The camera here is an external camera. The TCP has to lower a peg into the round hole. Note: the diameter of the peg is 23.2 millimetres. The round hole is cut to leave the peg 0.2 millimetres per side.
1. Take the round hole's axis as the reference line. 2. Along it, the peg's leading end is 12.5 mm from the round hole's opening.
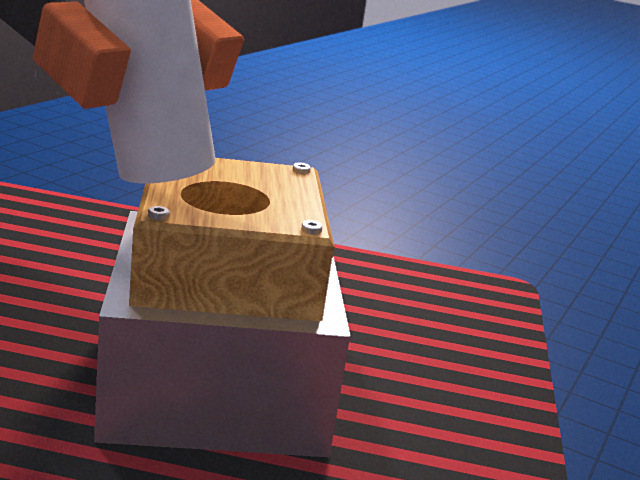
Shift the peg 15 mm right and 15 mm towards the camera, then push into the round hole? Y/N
No. That move goes the wrong way. Swing the peg's upper end 14° right, pivoting on its bottom. Move the peg 15 mm right and 15 mm away from the camera. Then push it straight in.
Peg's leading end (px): (167, 166)
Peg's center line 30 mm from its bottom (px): (145, 41)
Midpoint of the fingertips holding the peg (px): (168, 71)
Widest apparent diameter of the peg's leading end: 97 px
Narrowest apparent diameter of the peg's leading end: 28 px
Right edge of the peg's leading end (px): (215, 160)
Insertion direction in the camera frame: [-0.13, 0.90, 0.41]
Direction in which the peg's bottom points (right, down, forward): [0.11, 0.91, 0.40]
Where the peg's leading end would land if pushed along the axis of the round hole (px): (164, 214)
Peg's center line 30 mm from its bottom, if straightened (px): (176, 42)
